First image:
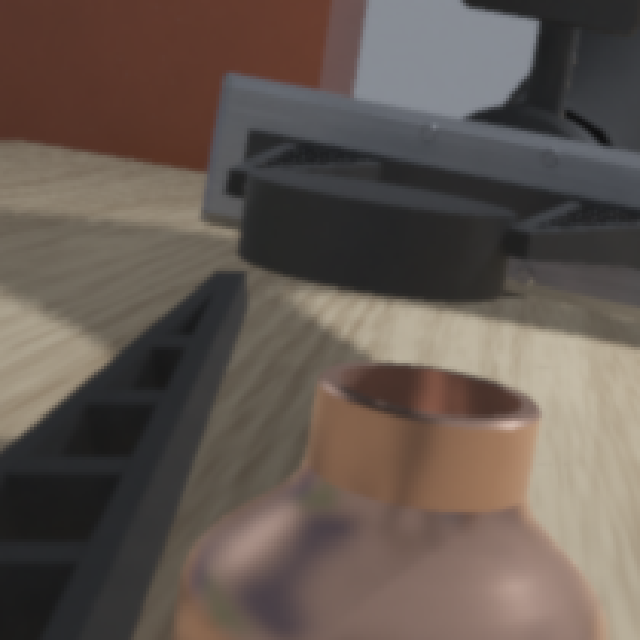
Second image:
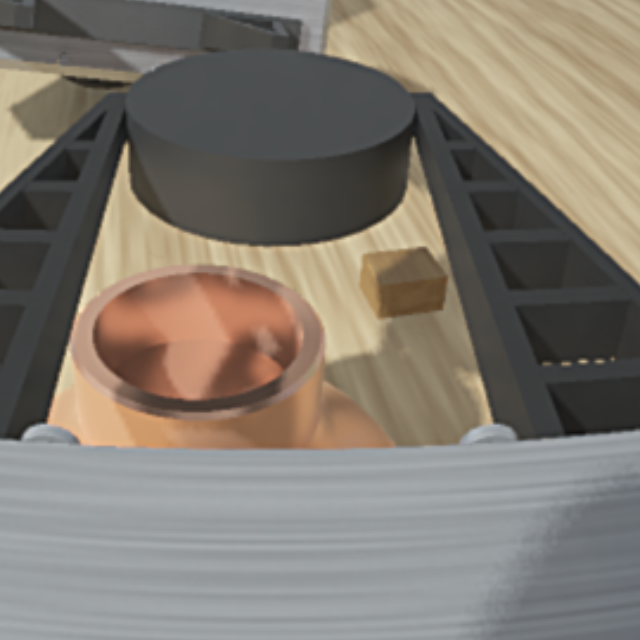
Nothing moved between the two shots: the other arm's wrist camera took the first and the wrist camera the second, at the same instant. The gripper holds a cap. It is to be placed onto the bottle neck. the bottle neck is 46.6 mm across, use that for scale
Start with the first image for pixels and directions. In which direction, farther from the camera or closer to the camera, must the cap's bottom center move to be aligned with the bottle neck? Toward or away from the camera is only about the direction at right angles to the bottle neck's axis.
Farther
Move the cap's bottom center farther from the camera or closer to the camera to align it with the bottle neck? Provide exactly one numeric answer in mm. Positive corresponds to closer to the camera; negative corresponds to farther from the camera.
-13.2
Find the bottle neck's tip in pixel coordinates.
(431, 389)
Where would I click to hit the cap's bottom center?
(370, 273)
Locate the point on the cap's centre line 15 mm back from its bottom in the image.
(382, 195)
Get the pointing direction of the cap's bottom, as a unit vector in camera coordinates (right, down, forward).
[-0.16, 0.98, 0.13]
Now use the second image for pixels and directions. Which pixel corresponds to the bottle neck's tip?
(197, 330)
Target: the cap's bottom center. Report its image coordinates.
(268, 175)
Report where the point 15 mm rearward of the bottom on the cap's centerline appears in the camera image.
(270, 99)
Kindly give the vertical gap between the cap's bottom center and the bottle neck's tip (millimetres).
23.6 mm
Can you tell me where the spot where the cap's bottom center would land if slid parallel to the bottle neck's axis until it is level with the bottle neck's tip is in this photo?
(265, 282)
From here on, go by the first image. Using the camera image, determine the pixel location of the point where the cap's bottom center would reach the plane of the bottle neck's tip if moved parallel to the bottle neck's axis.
(351, 392)
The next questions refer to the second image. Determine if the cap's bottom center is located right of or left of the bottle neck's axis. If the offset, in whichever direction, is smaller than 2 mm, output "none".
Right
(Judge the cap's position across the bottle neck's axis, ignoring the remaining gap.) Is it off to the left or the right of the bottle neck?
right
